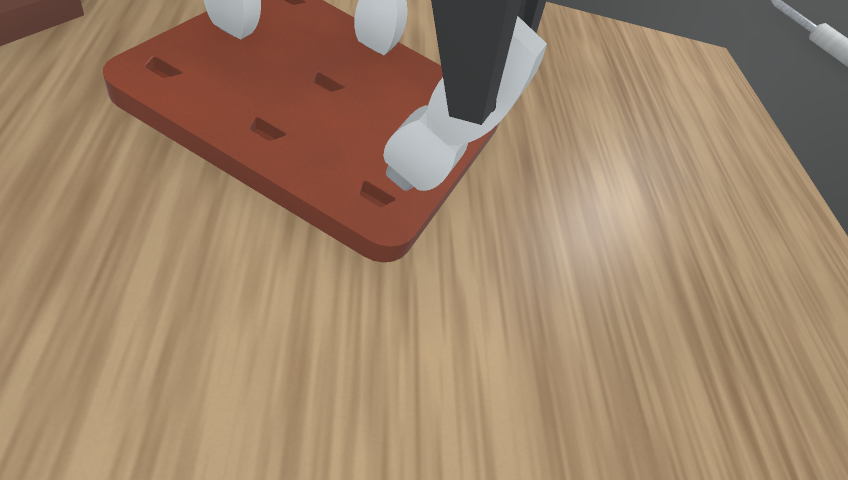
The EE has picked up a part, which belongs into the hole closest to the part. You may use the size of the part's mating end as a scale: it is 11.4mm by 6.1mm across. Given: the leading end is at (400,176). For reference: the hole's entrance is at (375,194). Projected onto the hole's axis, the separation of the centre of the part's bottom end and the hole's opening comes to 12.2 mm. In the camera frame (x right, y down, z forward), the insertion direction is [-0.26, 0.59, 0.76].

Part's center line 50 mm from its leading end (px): (488,78)
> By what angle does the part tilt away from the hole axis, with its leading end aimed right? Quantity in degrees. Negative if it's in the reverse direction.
-12
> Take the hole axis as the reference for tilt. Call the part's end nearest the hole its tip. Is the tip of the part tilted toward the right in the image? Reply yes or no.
no
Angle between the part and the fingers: 35°
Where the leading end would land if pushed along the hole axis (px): (391,203)
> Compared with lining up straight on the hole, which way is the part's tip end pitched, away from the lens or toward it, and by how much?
Away from the lens, 14°
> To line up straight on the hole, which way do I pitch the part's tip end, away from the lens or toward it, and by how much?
Toward the lens, 14°
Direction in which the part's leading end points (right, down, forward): [-0.41, 0.32, 0.85]
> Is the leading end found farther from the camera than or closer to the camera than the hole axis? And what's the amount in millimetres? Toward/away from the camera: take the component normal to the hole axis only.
Closer, 1.4 mm
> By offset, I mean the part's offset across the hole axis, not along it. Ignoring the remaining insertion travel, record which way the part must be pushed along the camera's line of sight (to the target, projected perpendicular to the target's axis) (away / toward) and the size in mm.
Away, 1.4 mm
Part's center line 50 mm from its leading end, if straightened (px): (451,21)
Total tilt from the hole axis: 19°
